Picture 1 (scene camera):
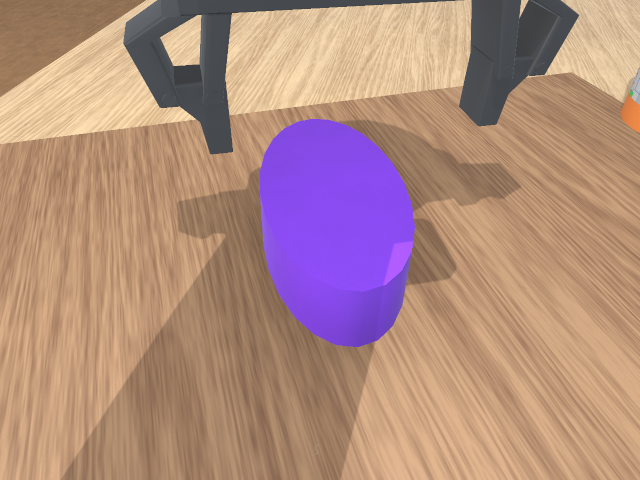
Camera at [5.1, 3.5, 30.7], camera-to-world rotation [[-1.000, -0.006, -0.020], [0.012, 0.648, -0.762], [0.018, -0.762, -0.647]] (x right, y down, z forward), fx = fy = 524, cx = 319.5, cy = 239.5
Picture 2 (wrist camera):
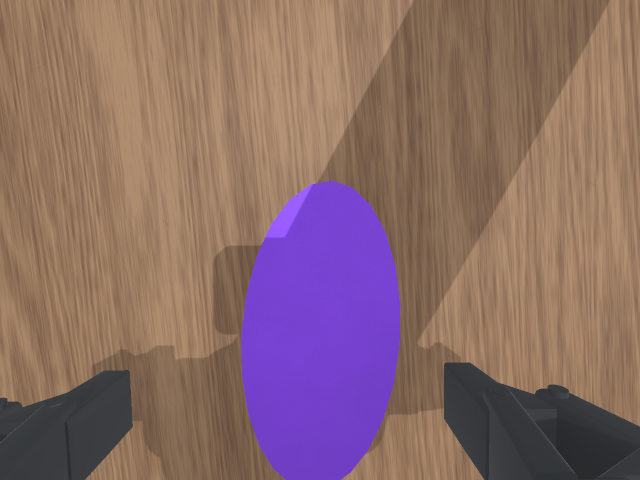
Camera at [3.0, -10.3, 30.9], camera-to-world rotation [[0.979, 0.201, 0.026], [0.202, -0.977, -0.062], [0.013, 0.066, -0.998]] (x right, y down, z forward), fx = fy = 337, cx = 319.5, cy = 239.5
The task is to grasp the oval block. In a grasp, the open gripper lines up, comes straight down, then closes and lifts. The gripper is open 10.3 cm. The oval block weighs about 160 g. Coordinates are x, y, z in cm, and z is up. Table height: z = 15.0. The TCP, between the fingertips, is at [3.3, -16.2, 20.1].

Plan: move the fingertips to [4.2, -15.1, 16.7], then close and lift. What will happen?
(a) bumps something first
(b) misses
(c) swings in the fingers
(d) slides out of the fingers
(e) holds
e

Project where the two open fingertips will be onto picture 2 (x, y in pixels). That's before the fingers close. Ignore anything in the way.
[199, 336] and [440, 330]

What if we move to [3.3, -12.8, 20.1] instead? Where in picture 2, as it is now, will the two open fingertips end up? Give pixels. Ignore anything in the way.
[148, 300] and [467, 294]

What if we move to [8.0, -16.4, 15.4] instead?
[285, 369] and [501, 364]

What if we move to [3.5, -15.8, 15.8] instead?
[190, 341] and [415, 336]
